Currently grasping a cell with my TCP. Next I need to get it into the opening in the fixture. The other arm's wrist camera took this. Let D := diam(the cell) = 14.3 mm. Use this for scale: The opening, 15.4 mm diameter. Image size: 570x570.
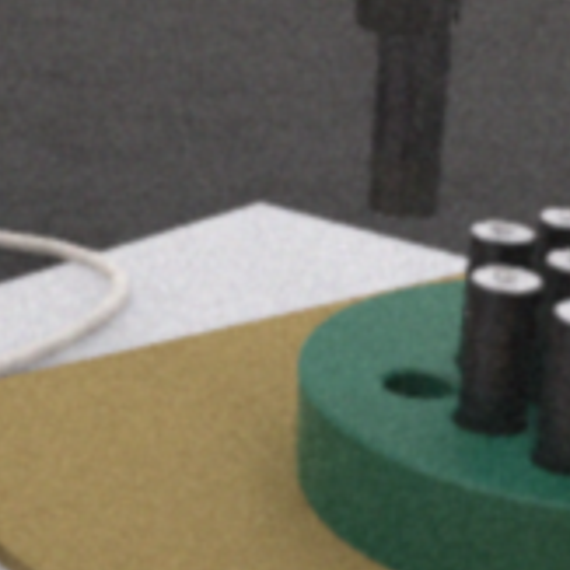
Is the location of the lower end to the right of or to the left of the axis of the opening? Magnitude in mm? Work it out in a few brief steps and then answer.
Lower end at (402, 211), opening at (418, 383)
Gap along the axis ≈ 35.2 mm
Pushed straight in, it lands at (392, 378)
Its miss has a component of 26.8 px to the left
Scale that way ≈ 4.68 px/mm
Offset = 26.8 / 4.68 = 5.7 mm
So: left, 5.7 mm
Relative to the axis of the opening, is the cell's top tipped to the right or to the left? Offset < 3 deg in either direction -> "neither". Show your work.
Lower end at (402, 211)
20 mm back along its center line: (409, 103)
If it were straight, that would be at (408, 104)
The difference has a component of 1.5 px to the right
At about 5.26 px/mm, that's 1.5 / 5.26 = 0.3 mm
Its top leans asin(0.3 / 20) = 1° that way, so its lower end points to the left
So: neither
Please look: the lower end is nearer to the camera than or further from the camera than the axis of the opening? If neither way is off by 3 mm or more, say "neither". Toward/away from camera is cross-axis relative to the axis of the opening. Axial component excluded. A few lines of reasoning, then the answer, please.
Lower end at (402, 211), opening at (418, 383)
Gap along the axis ≈ 35.2 mm
Pushed straight in, it lands at (392, 378)
Its miss has a component of 3.0 px further from the camera
Scale that way ≈ 1.82 px/mm
Offset = 3.0 / 1.82 = 1.6 mm
So: neither
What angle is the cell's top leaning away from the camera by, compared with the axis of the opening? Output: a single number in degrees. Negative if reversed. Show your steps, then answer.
If it were straight, the cell would be seen about 74° from end-on
It's seen about 78° from end-on
Its top leans 78 - 74 = 4° further from the camera, so its lower end points nearer to the camera
So: 4
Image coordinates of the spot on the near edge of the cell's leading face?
(401, 219)
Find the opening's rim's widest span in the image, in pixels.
72 px
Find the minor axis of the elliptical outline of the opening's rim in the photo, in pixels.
28 px
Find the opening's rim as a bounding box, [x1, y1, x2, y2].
[382, 369, 454, 397]
